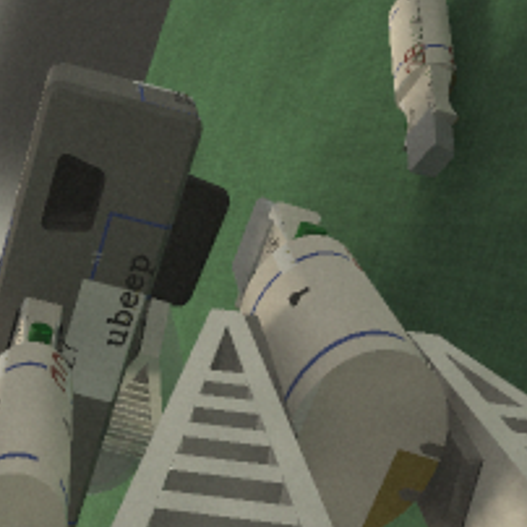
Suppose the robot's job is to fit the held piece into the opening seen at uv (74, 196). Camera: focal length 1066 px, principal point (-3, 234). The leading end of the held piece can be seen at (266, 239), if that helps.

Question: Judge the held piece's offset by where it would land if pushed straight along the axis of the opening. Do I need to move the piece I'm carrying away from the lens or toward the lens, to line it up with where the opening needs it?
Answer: I need to move it toward the lens.

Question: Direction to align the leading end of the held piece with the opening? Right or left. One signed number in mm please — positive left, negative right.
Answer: 30

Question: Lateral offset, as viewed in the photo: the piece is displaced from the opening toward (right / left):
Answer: Right

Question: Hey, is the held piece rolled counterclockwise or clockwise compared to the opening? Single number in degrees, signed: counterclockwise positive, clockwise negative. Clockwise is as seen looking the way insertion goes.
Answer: -2.2

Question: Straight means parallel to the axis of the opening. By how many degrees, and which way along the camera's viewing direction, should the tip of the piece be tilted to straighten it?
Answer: 3.3° toward the camera

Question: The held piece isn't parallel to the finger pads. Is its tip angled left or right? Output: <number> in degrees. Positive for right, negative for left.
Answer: 1.4

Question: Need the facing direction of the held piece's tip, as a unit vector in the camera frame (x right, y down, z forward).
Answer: [0.10, -0.29, 0.95]

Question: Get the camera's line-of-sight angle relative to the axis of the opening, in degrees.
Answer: 18.4 degrees

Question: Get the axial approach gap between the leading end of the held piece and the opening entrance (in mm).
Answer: 10 mm

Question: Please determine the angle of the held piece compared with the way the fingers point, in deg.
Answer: 4.2 degrees

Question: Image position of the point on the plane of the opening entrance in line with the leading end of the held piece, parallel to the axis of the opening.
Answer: (258, 219)
